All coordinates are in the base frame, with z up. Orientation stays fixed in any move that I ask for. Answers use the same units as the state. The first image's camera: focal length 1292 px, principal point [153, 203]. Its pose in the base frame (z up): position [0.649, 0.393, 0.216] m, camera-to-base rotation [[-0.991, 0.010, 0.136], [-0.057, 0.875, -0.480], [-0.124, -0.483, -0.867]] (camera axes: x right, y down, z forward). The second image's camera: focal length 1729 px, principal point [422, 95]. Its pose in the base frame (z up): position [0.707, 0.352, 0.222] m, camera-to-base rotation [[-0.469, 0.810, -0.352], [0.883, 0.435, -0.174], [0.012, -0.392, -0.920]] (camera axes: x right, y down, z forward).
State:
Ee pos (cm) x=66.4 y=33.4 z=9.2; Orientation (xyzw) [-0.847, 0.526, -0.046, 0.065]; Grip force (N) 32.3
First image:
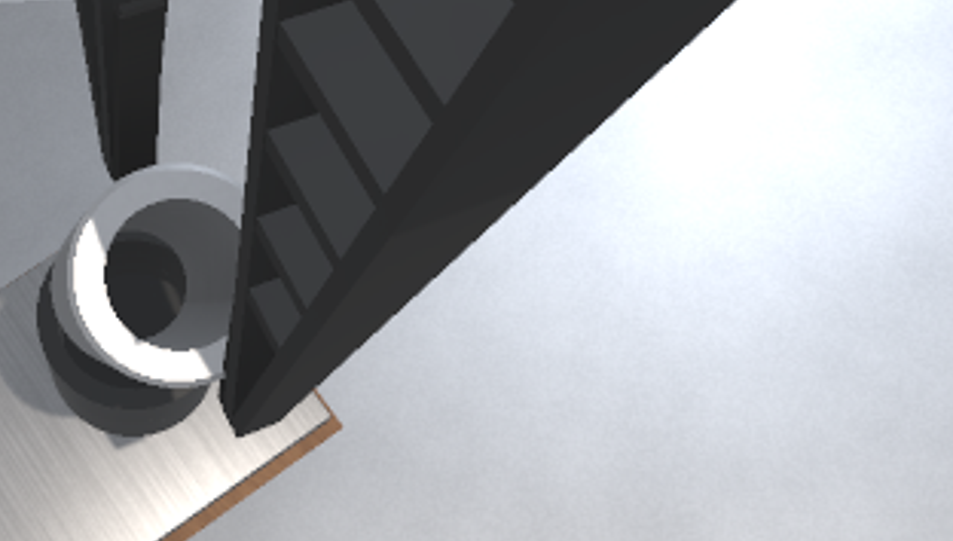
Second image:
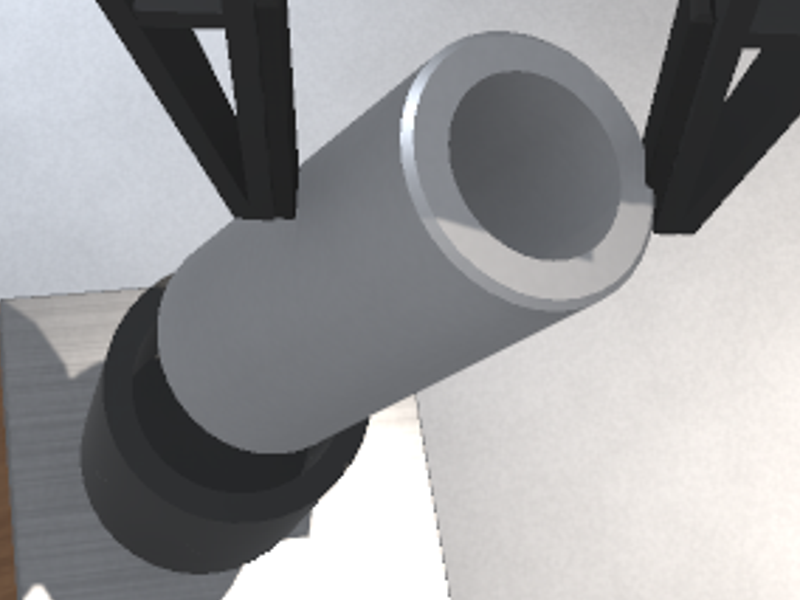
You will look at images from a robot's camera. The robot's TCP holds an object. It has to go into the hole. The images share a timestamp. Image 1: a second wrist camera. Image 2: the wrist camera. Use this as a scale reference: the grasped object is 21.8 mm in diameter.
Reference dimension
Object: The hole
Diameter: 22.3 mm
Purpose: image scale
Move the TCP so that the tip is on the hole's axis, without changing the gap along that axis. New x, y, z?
x=66.4 y=33.4 z=9.2

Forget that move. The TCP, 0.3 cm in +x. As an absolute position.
x=66.7 y=33.4 z=9.2
